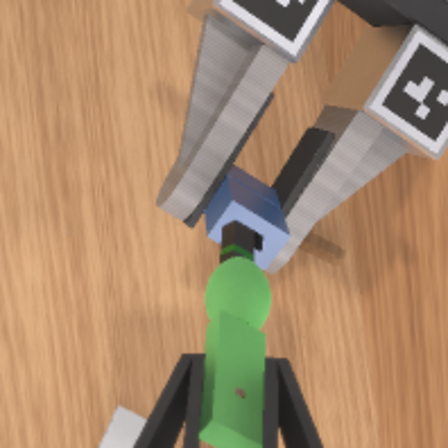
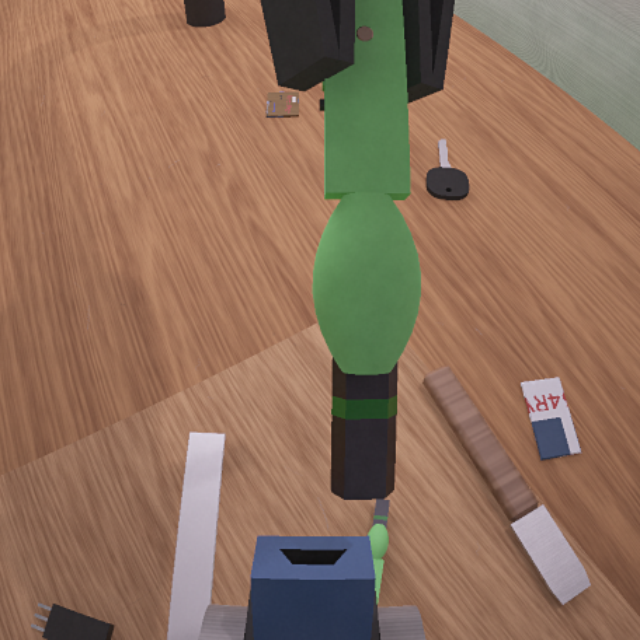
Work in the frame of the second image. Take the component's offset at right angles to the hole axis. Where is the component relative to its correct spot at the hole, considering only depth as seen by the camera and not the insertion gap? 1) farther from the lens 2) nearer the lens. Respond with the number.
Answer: 2

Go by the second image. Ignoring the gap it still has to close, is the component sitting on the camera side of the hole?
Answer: Yes

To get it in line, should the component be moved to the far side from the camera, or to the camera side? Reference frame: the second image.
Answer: To the far side from the camera, 3 mm.

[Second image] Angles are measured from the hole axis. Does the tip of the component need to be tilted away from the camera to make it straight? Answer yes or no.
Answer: yes

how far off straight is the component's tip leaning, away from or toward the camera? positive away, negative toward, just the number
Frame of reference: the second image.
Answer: -11°

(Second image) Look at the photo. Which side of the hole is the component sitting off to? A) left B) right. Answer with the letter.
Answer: B
